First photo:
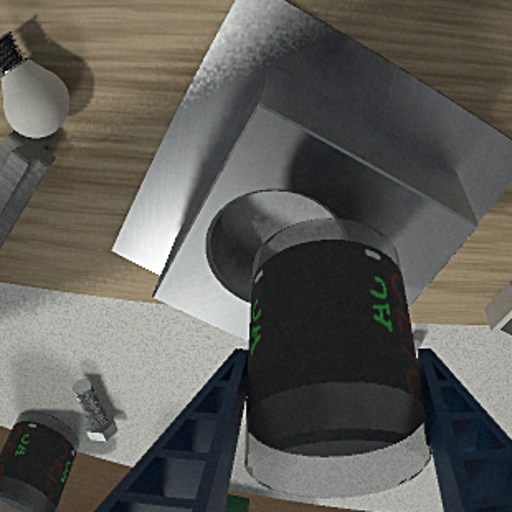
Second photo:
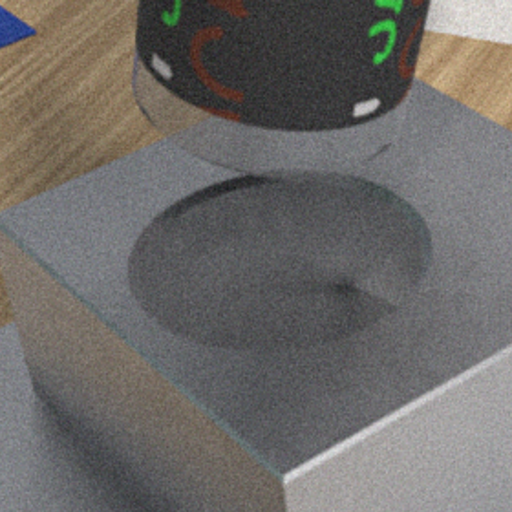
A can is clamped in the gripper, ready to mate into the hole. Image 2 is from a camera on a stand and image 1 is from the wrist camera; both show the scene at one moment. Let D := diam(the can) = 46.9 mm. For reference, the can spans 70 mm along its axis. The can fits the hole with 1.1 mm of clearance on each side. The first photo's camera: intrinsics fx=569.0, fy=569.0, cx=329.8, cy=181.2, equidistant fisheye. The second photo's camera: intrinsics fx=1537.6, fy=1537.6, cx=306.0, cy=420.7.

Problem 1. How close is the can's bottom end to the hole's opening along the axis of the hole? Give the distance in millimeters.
18 mm

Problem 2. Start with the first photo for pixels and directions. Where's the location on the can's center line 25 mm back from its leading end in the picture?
[330, 330]

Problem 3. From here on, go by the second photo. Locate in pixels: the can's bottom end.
[267, 104]

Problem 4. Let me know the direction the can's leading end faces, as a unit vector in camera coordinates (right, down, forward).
[-0.15, 0.71, 0.69]

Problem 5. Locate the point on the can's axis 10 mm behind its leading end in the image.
[275, 53]

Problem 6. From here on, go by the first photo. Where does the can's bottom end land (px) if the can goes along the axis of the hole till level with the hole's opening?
[326, 235]

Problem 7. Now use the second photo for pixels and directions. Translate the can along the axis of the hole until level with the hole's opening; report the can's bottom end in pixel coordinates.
[277, 191]

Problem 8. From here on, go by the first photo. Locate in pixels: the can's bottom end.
[326, 266]

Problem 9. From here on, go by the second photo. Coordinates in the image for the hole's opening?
[278, 254]

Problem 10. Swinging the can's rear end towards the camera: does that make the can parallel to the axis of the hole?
No

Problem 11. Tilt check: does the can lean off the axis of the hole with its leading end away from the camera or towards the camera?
Away

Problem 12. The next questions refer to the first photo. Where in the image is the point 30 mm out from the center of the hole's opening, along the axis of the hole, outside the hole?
[270, 308]

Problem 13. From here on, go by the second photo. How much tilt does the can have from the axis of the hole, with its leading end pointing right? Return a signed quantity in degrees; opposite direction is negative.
-13

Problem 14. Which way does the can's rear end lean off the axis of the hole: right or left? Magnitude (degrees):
13 degrees right

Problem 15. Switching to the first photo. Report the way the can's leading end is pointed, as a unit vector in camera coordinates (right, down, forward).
[-0.05, -0.65, 0.76]

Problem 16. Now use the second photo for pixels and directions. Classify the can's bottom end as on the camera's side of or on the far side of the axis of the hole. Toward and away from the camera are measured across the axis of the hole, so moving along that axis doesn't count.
Far side

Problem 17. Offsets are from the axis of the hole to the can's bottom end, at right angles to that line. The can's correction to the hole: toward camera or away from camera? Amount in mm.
Toward camera, 19 mm.

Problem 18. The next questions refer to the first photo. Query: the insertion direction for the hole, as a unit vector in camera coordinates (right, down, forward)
[0.00, -0.46, 0.89]

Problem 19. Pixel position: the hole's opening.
[277, 253]
